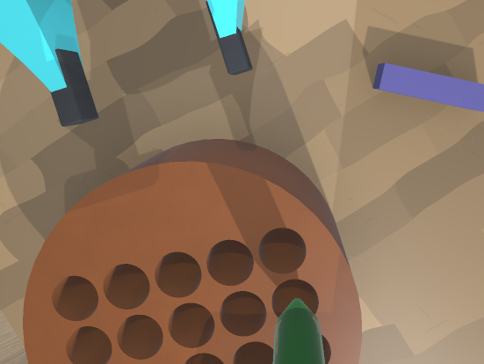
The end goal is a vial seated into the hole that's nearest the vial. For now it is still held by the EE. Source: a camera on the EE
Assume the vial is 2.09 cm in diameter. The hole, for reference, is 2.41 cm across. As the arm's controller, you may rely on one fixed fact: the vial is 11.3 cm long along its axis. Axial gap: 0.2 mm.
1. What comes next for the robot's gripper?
It's lined up and straight, so push it straight in.
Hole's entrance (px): (295, 302)
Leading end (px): (297, 302)
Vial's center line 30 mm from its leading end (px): (298, 349)
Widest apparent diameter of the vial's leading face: 10 px
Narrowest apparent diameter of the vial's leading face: 10 px
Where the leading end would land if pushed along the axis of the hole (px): (297, 302)
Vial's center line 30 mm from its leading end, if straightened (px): (298, 349)
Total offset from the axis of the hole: 1 mm
